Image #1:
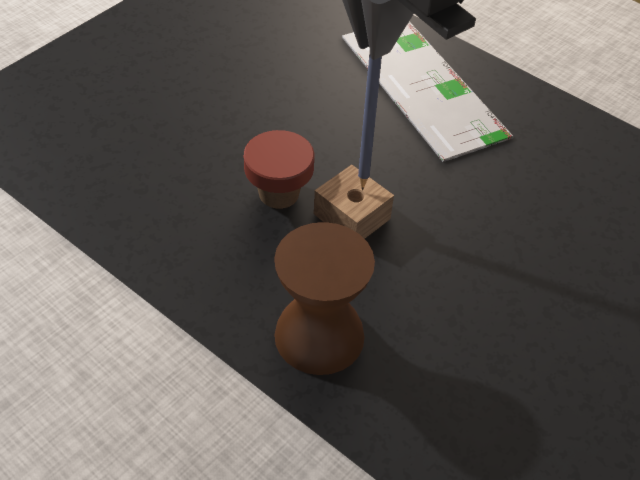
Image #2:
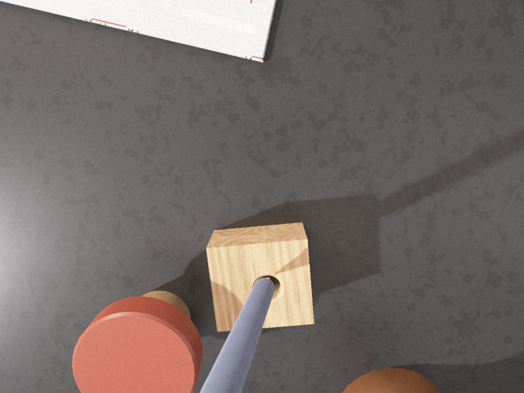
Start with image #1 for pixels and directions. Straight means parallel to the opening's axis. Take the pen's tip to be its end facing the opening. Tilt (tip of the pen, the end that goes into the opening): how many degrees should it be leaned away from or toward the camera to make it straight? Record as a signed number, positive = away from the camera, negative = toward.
10°
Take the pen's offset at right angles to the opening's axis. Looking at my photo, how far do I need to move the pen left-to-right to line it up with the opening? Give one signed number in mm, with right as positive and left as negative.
-3.7 mm
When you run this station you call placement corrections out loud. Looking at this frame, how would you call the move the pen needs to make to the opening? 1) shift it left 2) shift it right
1
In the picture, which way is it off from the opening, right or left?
right
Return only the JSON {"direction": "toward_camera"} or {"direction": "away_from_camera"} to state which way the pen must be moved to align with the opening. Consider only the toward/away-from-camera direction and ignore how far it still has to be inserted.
{"direction": "toward_camera"}
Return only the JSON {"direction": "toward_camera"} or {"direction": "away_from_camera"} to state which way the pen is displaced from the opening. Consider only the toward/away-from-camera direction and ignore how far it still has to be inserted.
{"direction": "away_from_camera"}
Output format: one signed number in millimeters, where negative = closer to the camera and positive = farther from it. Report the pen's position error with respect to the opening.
3.5
